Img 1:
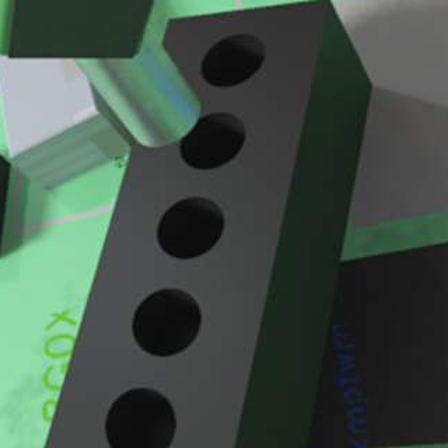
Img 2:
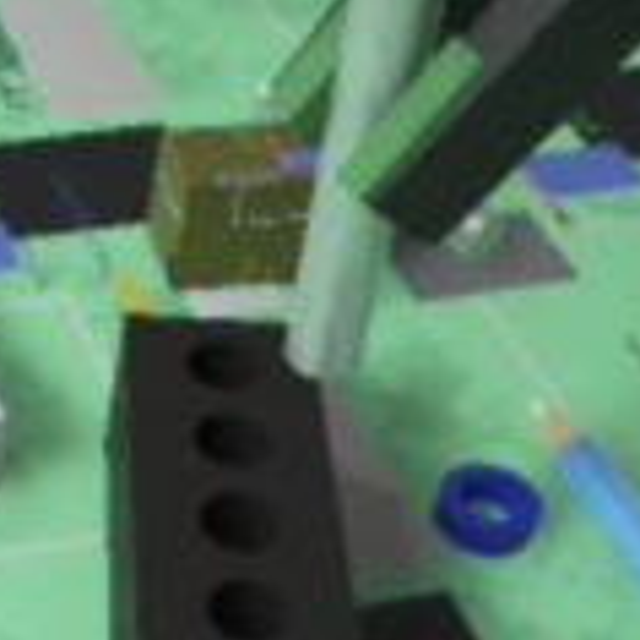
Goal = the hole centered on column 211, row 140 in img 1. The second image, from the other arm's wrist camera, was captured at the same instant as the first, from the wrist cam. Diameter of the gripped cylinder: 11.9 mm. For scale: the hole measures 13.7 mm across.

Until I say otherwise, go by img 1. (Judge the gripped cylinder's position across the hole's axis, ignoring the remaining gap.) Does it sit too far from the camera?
No.
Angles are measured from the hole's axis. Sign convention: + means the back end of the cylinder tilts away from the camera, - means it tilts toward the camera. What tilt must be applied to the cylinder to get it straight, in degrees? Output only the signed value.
-4
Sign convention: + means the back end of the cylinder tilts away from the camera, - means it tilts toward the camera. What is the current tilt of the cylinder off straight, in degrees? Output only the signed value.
+4
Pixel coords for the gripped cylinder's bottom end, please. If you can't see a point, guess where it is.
(165, 117)
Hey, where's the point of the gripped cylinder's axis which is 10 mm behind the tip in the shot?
(138, 81)
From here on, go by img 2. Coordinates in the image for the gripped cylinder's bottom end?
(323, 355)
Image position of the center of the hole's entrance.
(231, 440)
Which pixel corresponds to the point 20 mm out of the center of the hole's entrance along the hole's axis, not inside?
(251, 350)
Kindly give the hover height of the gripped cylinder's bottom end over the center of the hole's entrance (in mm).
31.9 mm
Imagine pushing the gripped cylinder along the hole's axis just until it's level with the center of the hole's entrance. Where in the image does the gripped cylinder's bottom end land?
(285, 501)
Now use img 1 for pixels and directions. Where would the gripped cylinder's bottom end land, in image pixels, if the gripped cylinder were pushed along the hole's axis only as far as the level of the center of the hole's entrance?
(236, 204)
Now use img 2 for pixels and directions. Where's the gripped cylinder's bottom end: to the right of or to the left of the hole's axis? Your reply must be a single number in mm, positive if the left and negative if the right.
-11.3
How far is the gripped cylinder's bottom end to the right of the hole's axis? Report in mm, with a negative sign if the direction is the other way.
11.3
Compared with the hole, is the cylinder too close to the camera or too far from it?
Too close
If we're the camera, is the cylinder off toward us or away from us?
toward us
